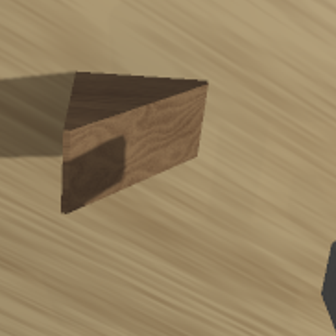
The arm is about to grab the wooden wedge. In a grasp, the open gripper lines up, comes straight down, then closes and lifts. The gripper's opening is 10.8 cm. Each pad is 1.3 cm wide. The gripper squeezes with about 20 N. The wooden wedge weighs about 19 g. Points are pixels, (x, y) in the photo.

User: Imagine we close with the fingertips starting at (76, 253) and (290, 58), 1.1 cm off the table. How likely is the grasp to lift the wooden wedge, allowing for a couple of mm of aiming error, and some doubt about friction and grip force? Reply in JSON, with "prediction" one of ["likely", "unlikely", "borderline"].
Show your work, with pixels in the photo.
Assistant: Way in: clear.
The fingers overlap it by 0.8 cm from their tips.
They meet a corner or a slope.
That's too steep for friction to hold.
Answer: {"prediction": "unlikely"}
